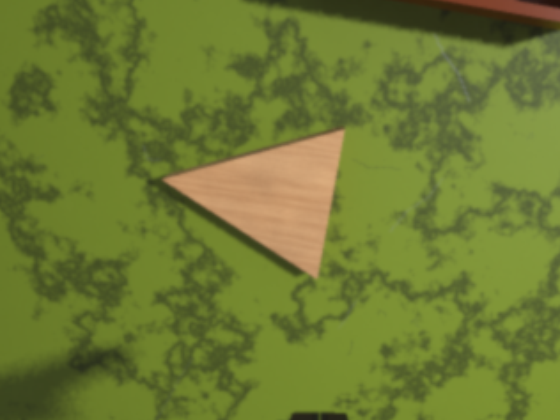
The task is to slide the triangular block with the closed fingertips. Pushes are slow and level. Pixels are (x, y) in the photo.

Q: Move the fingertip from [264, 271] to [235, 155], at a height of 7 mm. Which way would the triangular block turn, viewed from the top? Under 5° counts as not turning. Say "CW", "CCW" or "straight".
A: CW
